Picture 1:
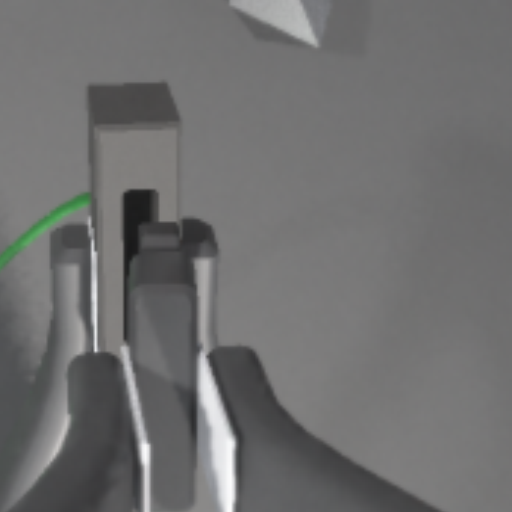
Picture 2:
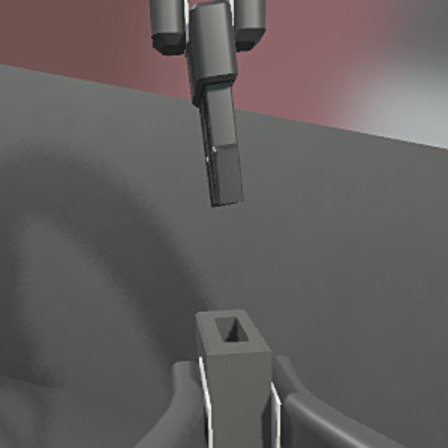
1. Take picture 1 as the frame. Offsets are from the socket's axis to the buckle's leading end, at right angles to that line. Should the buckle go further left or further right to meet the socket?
left
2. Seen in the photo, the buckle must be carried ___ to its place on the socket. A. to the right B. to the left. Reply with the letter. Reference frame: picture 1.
B
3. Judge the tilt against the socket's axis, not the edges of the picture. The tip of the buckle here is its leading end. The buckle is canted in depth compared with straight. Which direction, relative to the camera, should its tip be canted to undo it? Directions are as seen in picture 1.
Toward the camera
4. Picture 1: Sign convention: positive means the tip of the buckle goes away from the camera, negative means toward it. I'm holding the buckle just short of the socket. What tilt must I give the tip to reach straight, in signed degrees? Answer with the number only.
-5
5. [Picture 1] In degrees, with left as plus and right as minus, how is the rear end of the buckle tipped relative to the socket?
+4°
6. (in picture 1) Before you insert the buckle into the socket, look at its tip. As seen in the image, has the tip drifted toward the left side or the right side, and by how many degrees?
The right side, 4 degrees
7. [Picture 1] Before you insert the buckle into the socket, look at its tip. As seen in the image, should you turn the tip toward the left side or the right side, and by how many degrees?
The left side, 4 degrees
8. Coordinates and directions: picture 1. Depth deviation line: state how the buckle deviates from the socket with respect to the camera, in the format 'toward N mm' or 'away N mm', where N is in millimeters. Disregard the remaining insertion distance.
toward 6.2 mm
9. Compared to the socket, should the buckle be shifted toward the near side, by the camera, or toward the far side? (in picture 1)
Toward the far side, 6.2 mm.
